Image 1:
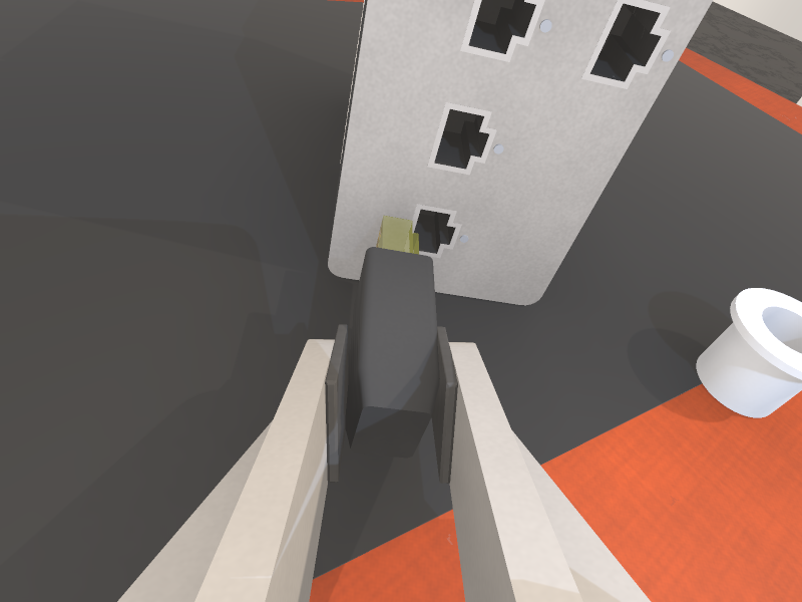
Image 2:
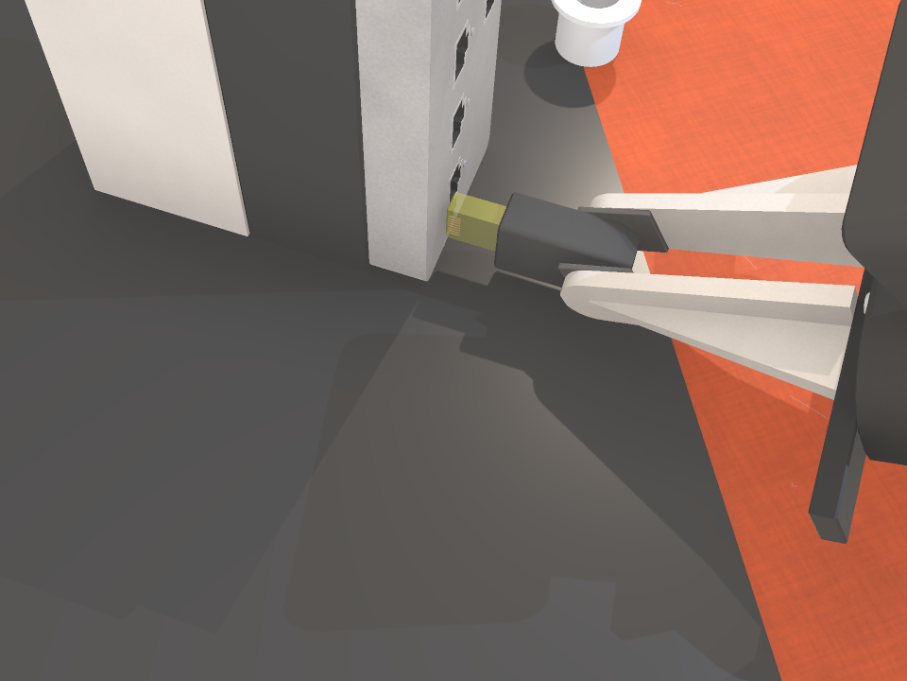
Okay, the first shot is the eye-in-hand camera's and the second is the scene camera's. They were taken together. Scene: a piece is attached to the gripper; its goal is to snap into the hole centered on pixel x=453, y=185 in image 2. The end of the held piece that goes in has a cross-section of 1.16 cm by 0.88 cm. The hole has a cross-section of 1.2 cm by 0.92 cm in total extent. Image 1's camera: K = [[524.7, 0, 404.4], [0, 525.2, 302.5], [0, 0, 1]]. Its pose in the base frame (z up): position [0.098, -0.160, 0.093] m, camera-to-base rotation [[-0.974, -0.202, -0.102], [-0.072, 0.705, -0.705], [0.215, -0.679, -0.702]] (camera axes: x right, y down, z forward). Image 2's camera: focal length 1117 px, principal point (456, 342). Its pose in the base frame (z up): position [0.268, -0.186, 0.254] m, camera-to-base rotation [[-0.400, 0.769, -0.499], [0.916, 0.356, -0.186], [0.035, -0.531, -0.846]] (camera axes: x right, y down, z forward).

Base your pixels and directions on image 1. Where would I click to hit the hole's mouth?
(429, 232)
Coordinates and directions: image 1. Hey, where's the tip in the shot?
(392, 237)
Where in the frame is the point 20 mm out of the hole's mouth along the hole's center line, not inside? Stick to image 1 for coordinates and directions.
(432, 292)
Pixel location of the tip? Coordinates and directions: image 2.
(450, 214)
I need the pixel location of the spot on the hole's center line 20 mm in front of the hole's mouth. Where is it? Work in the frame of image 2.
(523, 206)
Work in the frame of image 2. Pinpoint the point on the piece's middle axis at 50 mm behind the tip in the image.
(629, 266)
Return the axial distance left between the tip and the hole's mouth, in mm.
1.9 mm
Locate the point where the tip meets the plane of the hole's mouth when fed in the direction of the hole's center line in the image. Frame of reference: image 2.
(443, 212)
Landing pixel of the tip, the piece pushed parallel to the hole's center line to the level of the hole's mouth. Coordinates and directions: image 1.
(392, 232)
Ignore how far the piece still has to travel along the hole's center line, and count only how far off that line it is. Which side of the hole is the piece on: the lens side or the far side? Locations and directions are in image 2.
the lens side
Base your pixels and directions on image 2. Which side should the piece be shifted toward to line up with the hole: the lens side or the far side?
the far side
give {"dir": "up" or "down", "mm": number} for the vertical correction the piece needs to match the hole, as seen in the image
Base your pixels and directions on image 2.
{"dir": "up", "mm": 7.6}
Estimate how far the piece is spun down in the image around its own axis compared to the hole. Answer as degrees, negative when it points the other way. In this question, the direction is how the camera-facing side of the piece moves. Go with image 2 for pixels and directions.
-0.3
